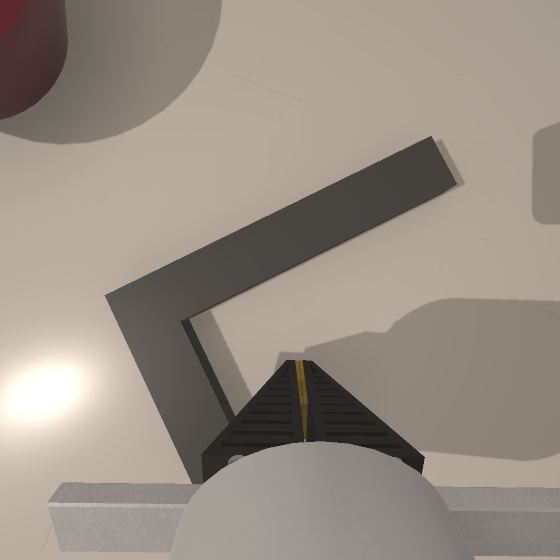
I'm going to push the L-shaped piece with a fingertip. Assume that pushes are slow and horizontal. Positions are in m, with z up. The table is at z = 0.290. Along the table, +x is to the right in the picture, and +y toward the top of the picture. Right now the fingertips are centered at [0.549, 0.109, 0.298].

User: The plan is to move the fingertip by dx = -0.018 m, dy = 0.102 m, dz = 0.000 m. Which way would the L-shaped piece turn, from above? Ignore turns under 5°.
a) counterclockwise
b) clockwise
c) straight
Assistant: a
